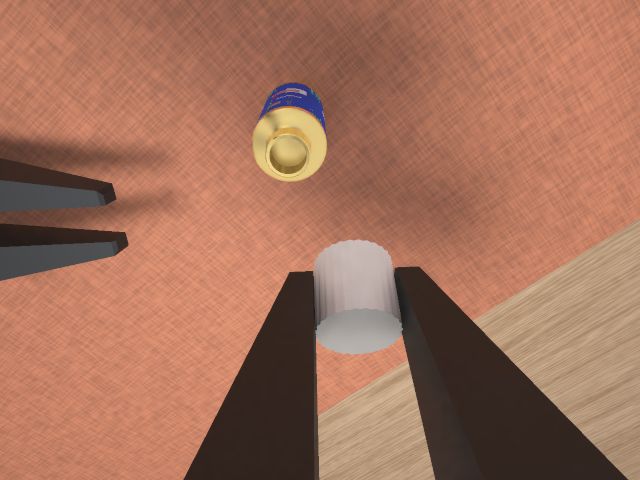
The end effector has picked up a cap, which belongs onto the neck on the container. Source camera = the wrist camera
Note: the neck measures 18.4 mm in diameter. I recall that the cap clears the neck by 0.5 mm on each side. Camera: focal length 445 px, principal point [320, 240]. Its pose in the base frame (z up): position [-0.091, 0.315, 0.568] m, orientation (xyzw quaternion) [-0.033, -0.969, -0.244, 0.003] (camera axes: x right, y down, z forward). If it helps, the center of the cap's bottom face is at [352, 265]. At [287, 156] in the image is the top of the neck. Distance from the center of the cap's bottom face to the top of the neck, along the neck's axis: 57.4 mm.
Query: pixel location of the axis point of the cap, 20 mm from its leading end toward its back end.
[357, 321]

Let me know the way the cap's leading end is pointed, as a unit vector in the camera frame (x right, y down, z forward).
[-0.02, -0.73, 0.68]

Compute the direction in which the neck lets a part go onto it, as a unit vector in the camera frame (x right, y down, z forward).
[-0.02, -0.47, 0.88]

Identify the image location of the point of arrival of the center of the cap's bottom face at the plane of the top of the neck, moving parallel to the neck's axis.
[341, 194]

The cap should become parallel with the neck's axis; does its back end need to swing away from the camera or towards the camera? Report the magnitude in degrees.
towards, 19°

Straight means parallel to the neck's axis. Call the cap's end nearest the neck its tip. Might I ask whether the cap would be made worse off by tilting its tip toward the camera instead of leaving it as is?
Yes

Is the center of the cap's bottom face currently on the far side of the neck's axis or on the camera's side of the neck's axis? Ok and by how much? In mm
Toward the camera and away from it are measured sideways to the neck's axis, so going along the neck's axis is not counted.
far side, 17.6 mm

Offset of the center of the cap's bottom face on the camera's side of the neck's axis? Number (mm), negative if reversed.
-17.6

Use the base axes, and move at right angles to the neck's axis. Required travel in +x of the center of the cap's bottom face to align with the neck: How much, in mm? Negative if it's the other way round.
20.8

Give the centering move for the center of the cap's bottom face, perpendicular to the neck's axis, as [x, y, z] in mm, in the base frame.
[20.8, -18.4, 0.0]

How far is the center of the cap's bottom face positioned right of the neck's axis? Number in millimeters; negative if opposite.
21.5

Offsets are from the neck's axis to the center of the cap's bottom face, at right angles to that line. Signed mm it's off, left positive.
-21.5 mm

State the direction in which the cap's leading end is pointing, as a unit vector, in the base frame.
[-0.02, -0.33, -0.94]

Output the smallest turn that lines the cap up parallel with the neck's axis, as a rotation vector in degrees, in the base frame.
[19, -1, 0]
